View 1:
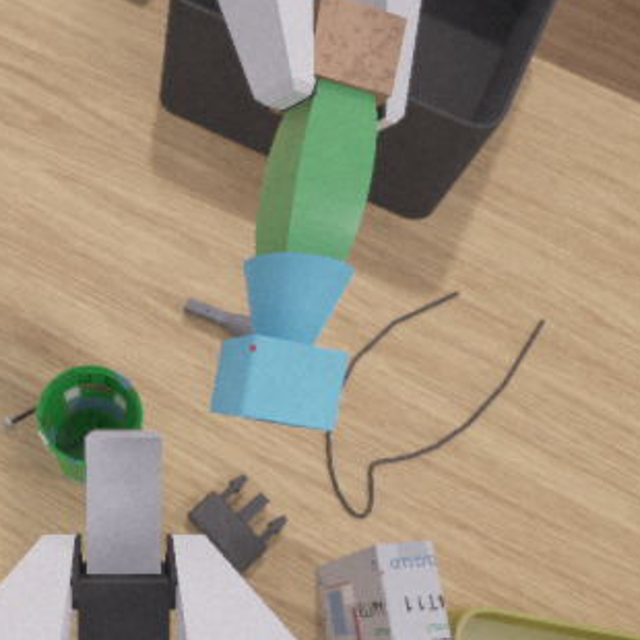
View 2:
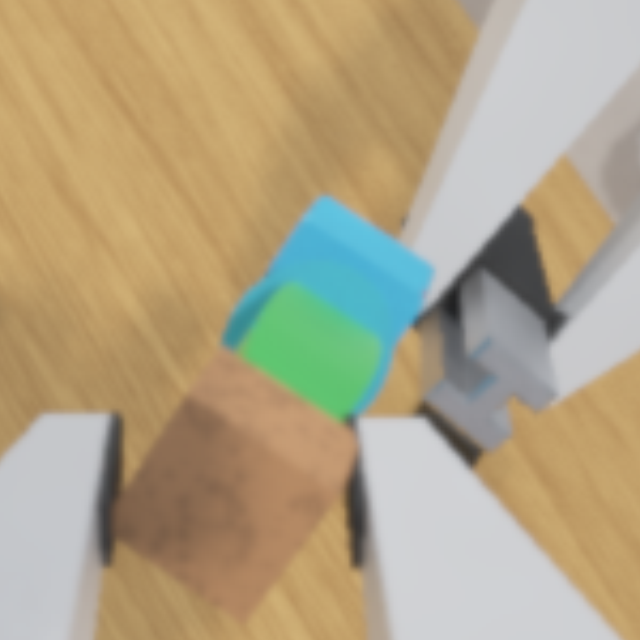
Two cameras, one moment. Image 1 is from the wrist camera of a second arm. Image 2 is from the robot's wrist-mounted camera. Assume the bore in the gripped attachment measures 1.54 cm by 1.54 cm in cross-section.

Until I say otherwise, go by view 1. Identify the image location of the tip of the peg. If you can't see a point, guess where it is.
(123, 431)
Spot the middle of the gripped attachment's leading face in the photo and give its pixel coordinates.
(267, 421)
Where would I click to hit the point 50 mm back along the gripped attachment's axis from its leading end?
(314, 175)
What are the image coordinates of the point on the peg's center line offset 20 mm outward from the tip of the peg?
(123, 333)
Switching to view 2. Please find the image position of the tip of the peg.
(490, 399)
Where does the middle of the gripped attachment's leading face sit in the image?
(343, 284)
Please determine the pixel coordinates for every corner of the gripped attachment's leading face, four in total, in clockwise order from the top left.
(322, 191), (439, 268), (363, 374), (251, 300)
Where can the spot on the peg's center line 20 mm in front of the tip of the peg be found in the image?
(499, 465)
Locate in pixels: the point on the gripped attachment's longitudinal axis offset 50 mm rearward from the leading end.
(274, 406)
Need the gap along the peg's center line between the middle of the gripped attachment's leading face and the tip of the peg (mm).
2.0 mm
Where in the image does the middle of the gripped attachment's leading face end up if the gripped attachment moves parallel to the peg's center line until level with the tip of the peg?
(343, 279)
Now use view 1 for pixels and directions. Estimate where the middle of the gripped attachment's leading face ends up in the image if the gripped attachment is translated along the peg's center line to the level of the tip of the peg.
(267, 431)
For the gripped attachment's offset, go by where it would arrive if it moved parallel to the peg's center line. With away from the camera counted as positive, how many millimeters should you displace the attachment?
-3.8 mm
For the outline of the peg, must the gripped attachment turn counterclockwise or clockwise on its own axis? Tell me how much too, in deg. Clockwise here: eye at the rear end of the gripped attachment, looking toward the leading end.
clockwise, 10 deg
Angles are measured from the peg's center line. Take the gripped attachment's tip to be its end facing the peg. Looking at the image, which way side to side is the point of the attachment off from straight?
Left
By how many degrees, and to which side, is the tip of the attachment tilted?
9° to the left
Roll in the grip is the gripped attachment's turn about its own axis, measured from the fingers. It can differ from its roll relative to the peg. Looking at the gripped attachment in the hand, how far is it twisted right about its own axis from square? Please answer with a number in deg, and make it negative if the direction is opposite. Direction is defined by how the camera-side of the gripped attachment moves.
-30
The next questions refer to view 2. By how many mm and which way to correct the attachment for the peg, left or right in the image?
21.6 mm right
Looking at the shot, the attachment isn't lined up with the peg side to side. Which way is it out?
Left
